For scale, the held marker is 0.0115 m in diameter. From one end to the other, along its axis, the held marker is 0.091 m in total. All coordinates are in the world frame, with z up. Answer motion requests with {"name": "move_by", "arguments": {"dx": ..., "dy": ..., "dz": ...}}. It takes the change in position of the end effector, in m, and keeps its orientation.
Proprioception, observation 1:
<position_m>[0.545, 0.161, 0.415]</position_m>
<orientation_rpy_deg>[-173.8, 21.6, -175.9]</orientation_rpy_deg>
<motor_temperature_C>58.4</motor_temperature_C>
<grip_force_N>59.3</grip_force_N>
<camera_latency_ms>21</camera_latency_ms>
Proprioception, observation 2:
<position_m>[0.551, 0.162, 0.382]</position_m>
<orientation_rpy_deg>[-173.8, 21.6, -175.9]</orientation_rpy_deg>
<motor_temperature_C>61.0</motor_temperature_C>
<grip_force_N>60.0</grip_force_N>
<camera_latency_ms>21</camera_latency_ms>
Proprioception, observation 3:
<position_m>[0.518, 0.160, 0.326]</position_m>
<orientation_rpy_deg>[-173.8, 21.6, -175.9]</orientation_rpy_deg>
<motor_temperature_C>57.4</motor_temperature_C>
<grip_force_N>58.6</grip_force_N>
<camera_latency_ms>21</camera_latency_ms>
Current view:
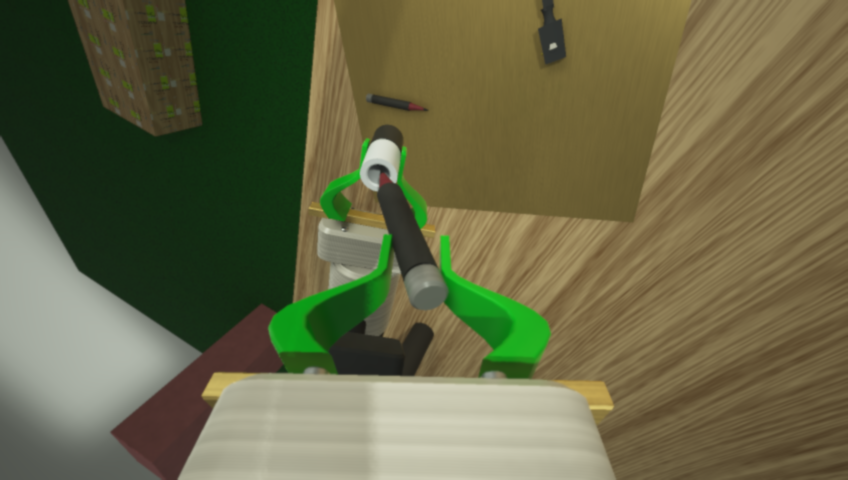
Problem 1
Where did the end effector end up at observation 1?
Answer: [0.545, 0.161, 0.415]
